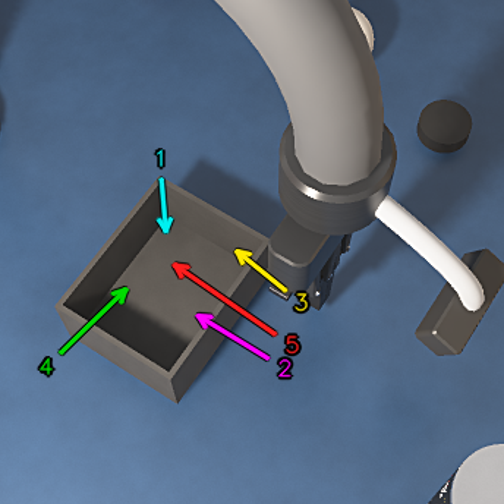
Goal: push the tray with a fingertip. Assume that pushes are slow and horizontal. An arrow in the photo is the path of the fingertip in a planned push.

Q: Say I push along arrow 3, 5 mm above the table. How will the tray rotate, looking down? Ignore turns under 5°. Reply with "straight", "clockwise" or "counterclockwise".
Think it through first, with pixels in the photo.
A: The push goes from (285, 290) to (237, 251).
In the photo, it goes mostly left.
The center of mass is at (169, 292). Projected to the push's height, it's at (171, 301).
The push's line passes above the center of mass.
Pushing left, above the center of mass, turns it counterclockwise.
Answer: counterclockwise
